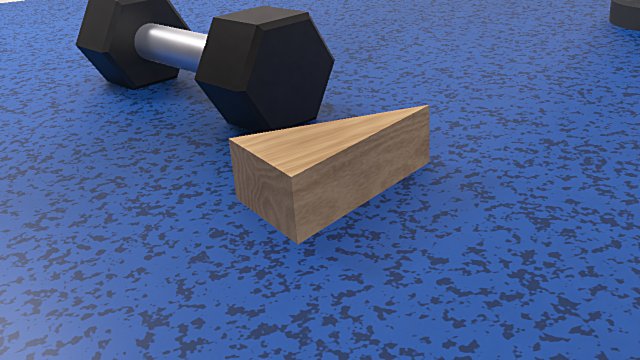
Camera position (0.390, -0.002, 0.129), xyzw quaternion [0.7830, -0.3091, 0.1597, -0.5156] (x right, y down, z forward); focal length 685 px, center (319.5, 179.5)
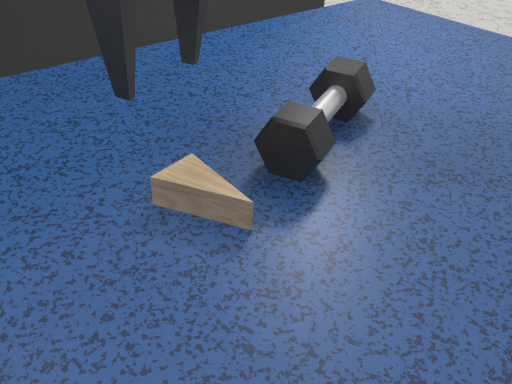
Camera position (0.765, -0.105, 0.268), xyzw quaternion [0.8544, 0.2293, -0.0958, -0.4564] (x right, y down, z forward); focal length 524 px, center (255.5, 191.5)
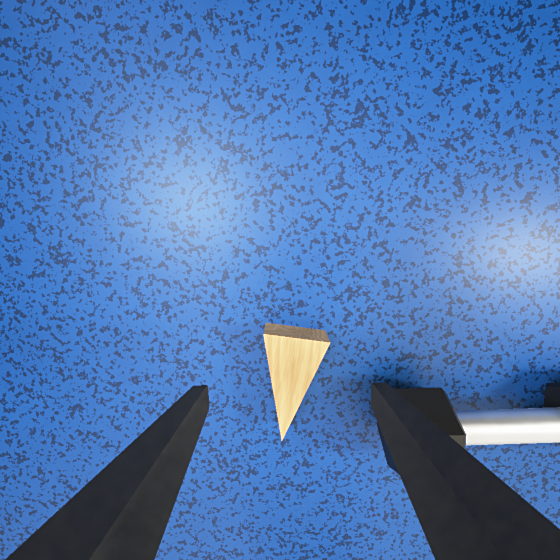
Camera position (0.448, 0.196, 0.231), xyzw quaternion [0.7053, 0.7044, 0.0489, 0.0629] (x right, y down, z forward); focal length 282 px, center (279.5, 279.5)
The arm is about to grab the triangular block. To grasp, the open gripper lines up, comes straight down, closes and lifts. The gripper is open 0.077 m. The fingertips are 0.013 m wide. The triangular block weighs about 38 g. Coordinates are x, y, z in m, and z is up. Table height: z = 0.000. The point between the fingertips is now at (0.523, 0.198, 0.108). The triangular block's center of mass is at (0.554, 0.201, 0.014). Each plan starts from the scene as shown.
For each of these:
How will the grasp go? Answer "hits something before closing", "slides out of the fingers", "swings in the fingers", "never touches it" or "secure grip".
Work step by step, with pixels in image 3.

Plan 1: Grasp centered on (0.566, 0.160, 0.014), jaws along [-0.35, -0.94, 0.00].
Open fingertips: (198, 363) and (286, 394)
Their height above the table: 0.014 m
Way in: a finger hits the triangular block at (289, 411).
Answer: hits something before closing

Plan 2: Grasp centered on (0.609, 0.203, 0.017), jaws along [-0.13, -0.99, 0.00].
Open fingertips: (248, 423) and (339, 434)
Their height above the table: 0.017 m
Way in: clear.
The fingers overlap it by 0.011 m from their tips.
Width at the pads: 0.005 m
Once gripped, the pads press on it about 15° from head-on.
Weight: about 38 g
Center of mass: (291, 365), 0.053 m horizontally from the middle of where it's gripped
The pads can hold that.
Answer: secure grip

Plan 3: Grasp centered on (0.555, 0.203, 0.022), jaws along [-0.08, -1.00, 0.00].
Open fingertips: (246, 368) and (342, 376)
Their height above the table: 0.022 m
Way in: clear.
The fingers overlap it by 0.006 m from their tips.
Width at the pads: 0.037 m
Once gripped, the pads press on it about 15° from head-on.
Weight: about 38 g
Center of mass: (291, 365), 0.001 m horizontally from the middle of where it's gripped
The pads can hold that.
Answer: secure grip
